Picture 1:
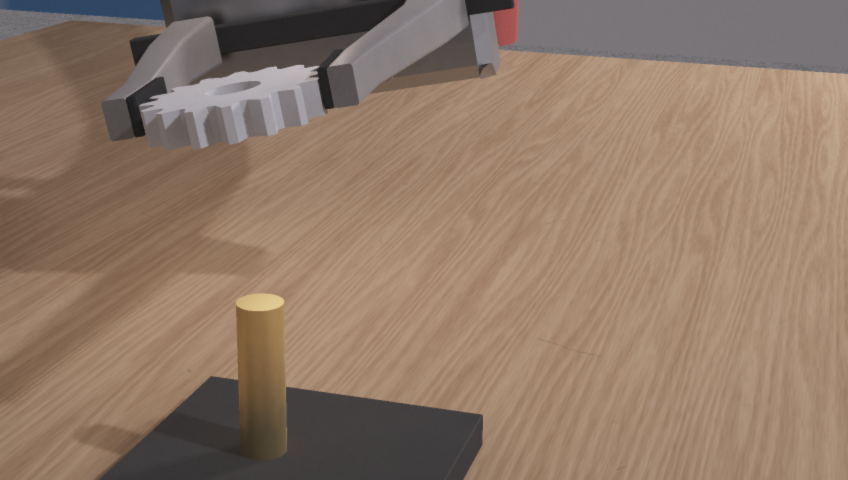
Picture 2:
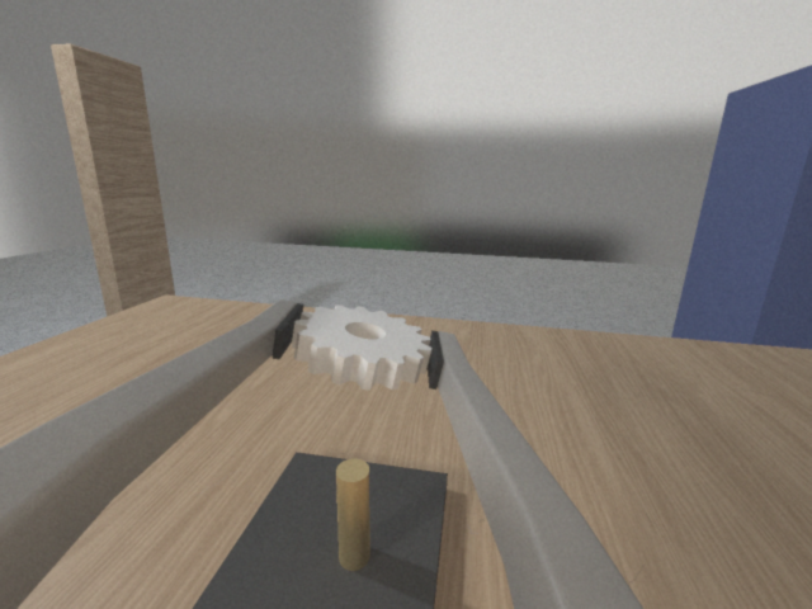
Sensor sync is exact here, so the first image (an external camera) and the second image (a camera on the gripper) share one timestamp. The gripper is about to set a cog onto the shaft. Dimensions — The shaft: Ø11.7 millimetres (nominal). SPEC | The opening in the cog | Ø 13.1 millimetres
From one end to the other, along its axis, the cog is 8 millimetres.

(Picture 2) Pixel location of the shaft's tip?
(352, 470)
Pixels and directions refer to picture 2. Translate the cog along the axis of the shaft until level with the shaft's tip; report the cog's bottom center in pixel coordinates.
(362, 468)
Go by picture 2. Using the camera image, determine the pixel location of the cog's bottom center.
(360, 353)
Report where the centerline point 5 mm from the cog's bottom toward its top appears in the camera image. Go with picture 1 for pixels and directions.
(236, 102)
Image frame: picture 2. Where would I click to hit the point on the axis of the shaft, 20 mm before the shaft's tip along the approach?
(351, 421)
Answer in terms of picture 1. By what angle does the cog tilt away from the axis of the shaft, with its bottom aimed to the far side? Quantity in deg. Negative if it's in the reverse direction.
-2
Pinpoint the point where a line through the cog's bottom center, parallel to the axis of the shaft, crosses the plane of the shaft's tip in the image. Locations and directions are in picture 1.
(246, 303)
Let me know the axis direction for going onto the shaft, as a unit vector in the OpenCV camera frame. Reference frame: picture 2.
[-0.02, 0.96, 0.29]
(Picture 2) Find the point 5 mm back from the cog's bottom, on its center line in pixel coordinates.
(363, 339)
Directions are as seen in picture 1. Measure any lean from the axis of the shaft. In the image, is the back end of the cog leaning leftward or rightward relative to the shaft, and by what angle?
Leftward, 10°
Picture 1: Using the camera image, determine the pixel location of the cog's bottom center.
(240, 122)
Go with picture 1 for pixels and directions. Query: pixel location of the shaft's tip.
(260, 302)
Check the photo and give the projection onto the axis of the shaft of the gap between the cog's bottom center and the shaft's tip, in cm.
4.49
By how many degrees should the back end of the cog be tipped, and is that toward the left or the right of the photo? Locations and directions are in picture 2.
11°, toward the left.
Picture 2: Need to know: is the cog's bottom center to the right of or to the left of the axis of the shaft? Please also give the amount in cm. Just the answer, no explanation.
0.33 cm right
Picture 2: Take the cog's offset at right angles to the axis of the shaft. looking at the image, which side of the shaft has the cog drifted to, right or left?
right
